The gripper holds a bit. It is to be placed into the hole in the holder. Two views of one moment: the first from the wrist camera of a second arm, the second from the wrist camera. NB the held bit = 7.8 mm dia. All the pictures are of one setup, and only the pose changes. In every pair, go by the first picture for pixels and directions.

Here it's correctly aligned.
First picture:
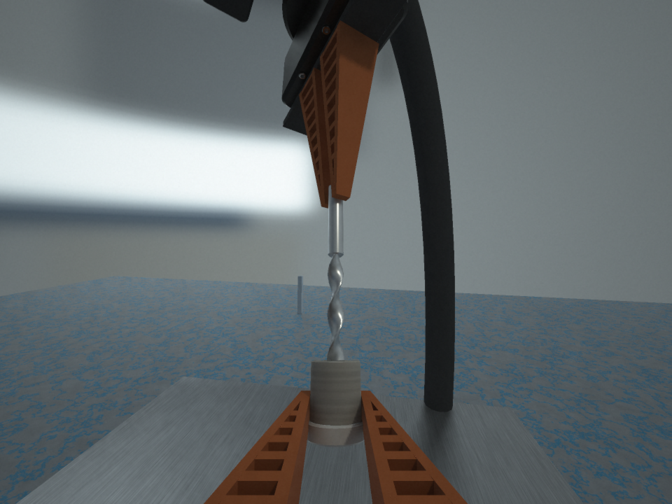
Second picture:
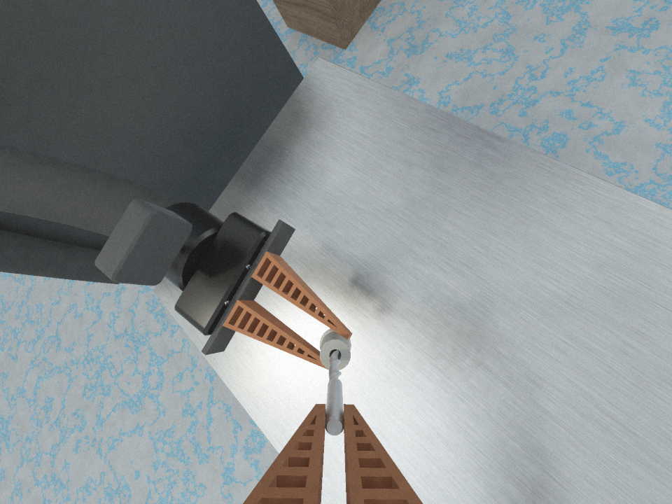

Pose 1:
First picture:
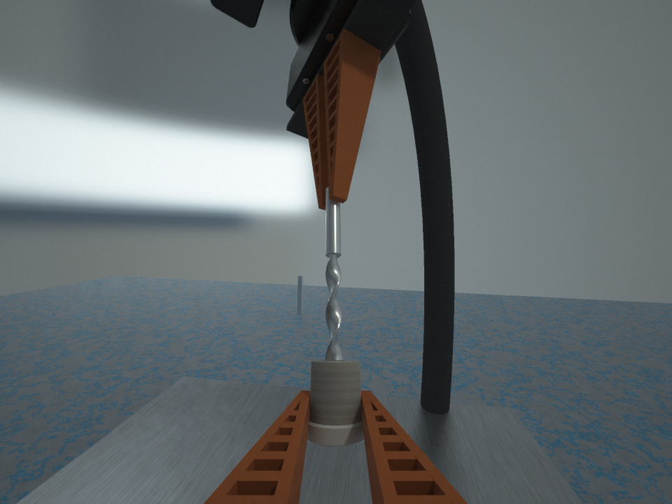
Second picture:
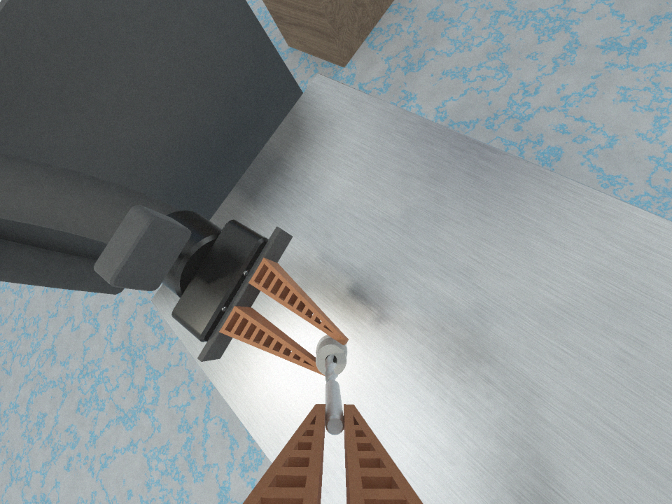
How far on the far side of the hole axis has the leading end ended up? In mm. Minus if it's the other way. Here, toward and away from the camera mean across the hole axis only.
-1.1
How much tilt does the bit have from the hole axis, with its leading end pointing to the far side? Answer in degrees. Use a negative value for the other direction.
-2
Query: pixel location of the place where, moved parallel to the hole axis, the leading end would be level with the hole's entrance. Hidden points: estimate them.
(334, 360)

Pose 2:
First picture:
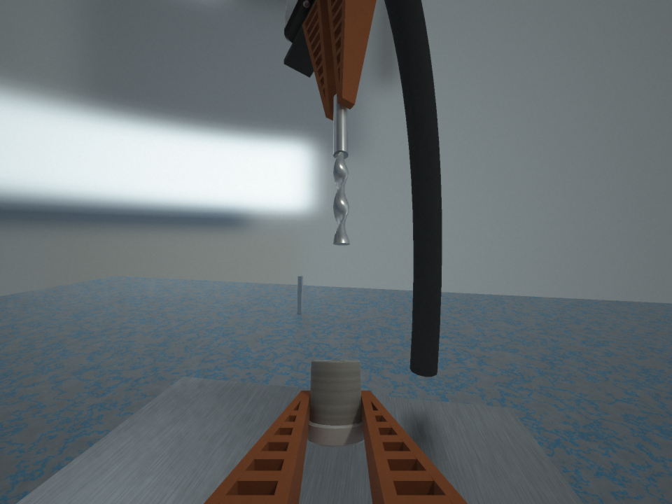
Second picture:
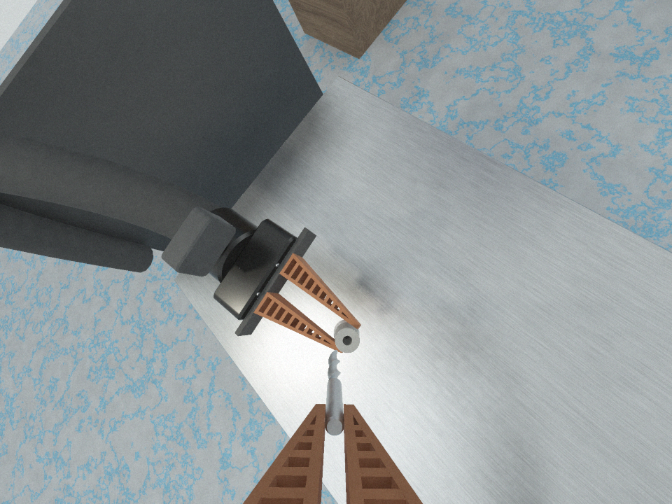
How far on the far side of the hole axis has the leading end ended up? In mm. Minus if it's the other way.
-11.6
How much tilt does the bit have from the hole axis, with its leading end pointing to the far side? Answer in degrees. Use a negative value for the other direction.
-1
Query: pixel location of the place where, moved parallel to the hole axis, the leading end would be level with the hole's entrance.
(342, 361)

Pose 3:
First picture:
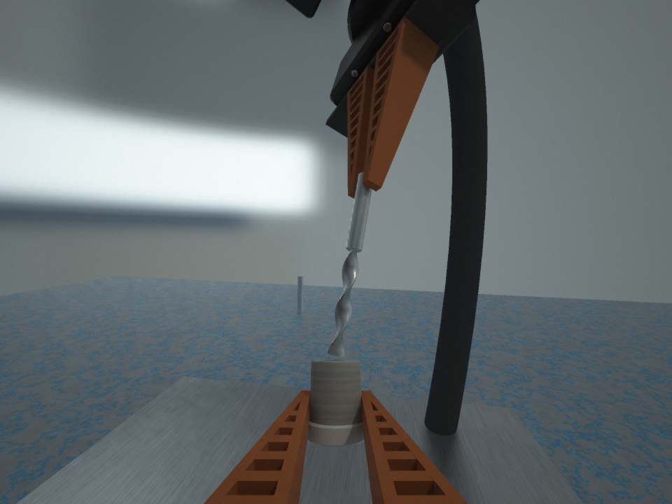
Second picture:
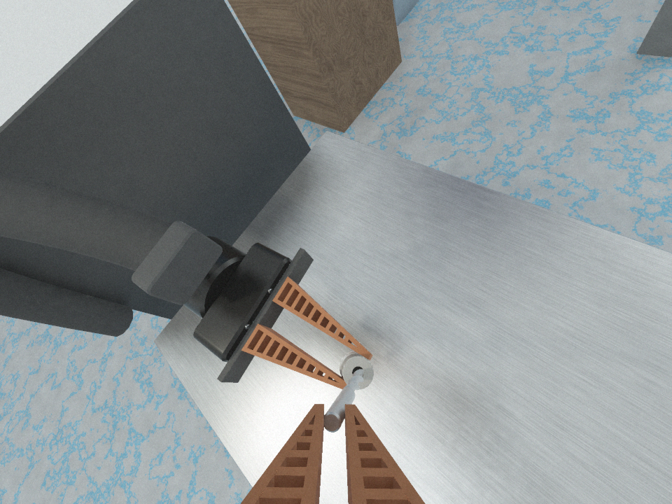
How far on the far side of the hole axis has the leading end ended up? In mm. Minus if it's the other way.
1.4
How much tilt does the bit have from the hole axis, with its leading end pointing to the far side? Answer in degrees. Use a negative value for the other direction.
9
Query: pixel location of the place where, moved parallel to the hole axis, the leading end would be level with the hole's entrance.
(335, 360)
